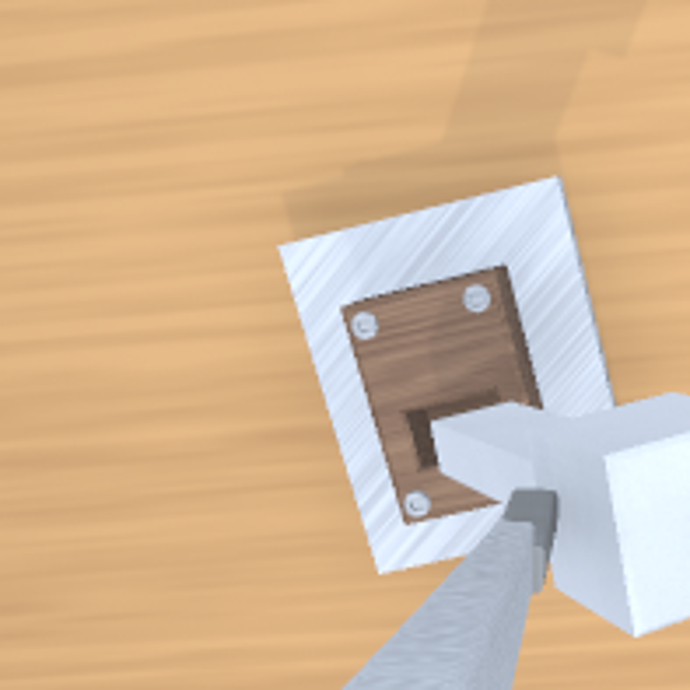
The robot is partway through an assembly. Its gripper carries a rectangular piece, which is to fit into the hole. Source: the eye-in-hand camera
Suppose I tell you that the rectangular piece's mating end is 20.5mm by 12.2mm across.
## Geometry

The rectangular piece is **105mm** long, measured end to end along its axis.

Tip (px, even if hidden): (475, 436)
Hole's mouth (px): (457, 431)
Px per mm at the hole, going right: 4.0
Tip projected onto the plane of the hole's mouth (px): (483, 424)
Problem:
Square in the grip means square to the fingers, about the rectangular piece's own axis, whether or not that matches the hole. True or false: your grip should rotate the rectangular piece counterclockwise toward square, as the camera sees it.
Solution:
False
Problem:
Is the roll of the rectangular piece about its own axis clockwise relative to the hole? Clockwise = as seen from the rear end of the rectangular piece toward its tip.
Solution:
Yes
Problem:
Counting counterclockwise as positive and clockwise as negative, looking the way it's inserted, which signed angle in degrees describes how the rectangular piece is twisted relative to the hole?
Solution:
-4°
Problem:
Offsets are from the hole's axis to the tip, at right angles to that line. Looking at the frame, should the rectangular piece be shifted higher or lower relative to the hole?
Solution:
Lower
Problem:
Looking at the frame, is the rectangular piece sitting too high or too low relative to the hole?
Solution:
Too high
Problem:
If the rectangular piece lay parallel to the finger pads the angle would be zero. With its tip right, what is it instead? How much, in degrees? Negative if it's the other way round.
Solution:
-28
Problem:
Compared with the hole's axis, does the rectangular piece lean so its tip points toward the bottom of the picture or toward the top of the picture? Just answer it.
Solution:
Down
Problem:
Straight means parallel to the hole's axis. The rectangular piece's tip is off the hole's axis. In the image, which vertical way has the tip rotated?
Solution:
Down
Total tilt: 28 degrees
